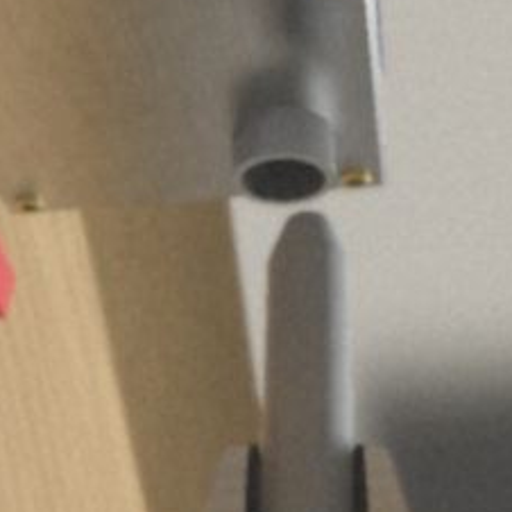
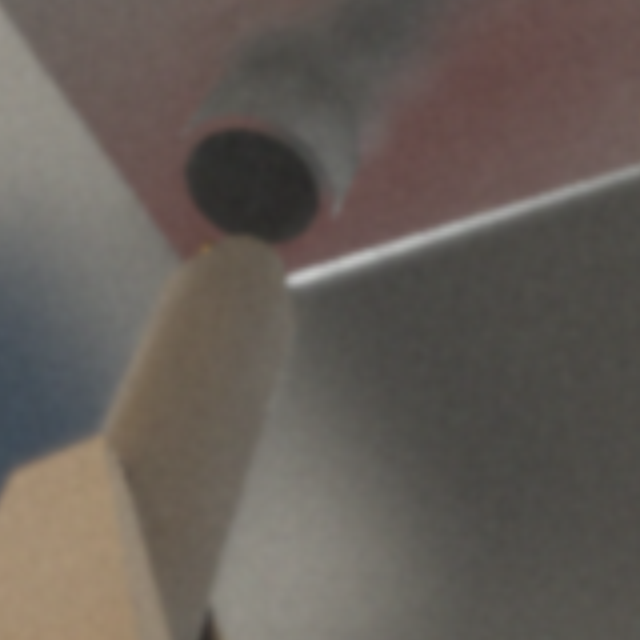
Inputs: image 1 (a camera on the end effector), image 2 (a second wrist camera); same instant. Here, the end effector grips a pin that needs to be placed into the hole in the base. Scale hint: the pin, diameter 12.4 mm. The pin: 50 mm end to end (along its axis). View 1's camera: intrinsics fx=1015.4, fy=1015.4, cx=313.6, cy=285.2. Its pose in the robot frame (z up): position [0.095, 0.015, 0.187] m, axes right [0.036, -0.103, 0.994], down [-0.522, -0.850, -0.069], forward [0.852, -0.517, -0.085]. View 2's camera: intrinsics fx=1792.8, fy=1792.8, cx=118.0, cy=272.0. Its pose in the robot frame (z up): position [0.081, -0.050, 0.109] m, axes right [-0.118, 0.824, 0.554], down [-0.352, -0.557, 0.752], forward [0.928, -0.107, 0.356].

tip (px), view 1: (308, 224)
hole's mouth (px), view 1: (283, 180)
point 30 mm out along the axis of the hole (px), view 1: (286, 360)
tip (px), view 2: (245, 268)
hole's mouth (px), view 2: (251, 187)
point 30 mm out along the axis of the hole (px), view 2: (136, 396)
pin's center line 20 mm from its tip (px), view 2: (195, 401)
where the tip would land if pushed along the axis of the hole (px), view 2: (272, 218)
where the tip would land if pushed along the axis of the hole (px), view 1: (306, 178)

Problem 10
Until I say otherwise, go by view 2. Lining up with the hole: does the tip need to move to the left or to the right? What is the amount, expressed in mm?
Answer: 3.1 mm left

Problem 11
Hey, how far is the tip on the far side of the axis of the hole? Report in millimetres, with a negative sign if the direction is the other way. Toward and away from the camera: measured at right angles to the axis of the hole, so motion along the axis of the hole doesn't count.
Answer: +2.1

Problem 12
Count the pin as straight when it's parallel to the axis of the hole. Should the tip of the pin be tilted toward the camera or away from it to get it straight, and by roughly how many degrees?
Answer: Toward the camera, 7°

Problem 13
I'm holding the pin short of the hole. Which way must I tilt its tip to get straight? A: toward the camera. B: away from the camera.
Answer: A
